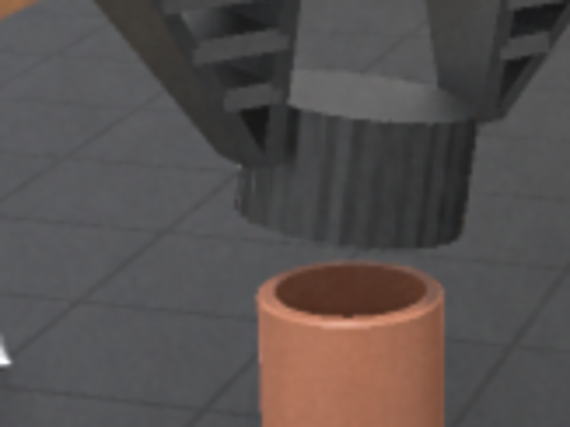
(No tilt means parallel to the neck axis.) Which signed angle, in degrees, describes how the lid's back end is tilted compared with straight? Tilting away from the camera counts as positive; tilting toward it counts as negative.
+4°
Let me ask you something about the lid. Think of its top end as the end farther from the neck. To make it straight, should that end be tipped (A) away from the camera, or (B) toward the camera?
B
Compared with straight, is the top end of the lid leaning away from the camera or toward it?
Away
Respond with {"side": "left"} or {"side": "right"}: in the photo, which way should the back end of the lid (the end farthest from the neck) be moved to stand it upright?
{"side": "left"}
